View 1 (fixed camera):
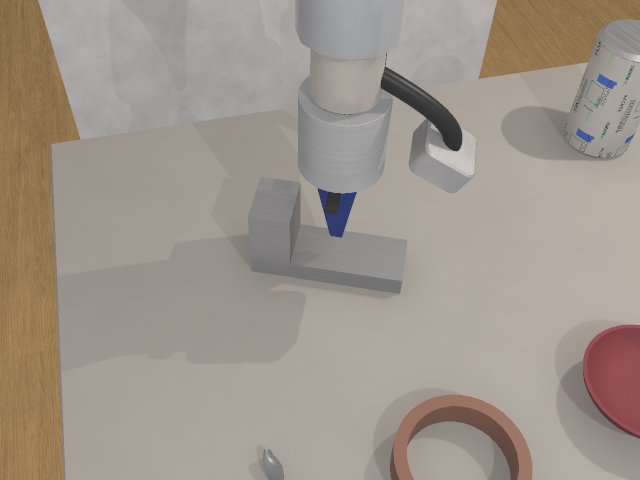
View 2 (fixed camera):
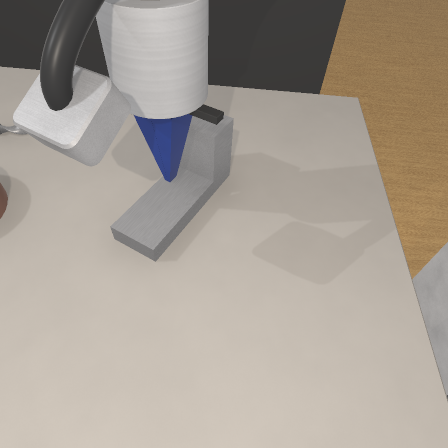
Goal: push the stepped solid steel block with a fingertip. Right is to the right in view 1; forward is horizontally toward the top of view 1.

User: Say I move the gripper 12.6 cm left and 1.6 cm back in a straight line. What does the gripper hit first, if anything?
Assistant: The stepped solid steel block
